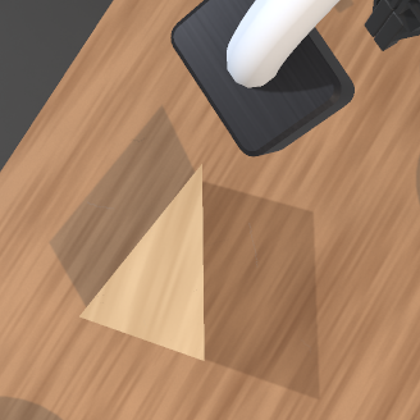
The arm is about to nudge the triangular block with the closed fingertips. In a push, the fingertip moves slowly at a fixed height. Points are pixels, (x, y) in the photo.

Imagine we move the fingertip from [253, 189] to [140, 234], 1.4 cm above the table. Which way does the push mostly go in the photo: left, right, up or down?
left

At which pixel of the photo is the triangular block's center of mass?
[163, 280]

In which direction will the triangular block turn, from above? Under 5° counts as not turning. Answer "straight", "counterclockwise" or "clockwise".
counterclockwise
